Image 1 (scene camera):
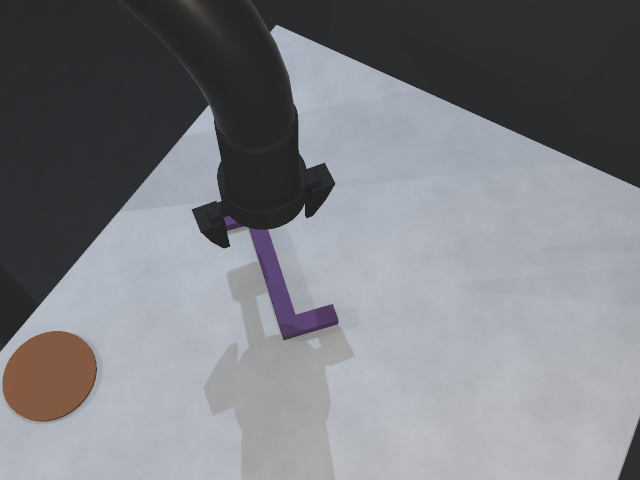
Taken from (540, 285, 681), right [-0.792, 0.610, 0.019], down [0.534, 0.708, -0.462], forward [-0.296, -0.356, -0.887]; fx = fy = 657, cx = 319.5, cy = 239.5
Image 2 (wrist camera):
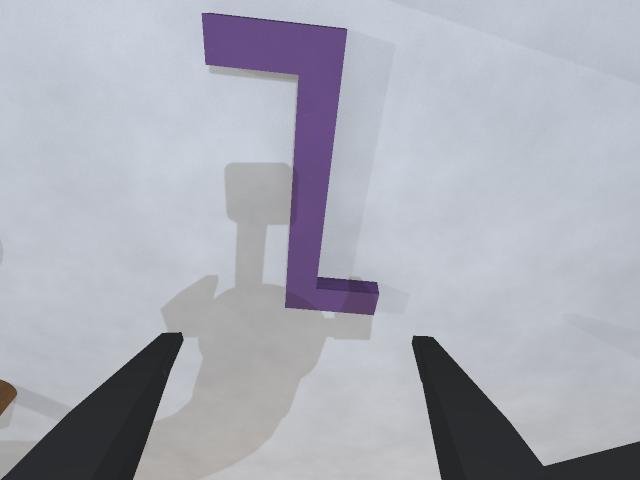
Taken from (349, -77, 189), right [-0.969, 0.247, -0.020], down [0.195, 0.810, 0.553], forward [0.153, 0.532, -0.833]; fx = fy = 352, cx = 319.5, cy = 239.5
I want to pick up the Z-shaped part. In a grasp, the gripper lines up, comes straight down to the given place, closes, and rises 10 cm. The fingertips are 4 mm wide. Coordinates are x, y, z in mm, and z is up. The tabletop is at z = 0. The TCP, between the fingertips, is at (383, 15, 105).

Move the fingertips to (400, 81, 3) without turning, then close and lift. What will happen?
A finger hits the Z-shaped part on the way in.

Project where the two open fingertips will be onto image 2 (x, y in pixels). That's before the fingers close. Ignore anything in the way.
(252, 288) and (368, 289)

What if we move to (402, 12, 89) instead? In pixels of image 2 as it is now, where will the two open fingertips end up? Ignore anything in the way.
(149, 306) and (354, 308)

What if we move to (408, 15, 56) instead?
(170, 264) and (338, 266)

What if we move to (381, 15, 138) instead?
(146, 427) and (440, 432)

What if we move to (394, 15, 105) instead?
(155, 340) and (381, 343)

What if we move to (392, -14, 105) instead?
(115, 278) and (373, 281)

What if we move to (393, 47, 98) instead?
(200, 374) and (391, 377)

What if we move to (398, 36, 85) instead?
(188, 337) and (372, 339)

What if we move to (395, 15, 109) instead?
(146, 349) and (377, 352)
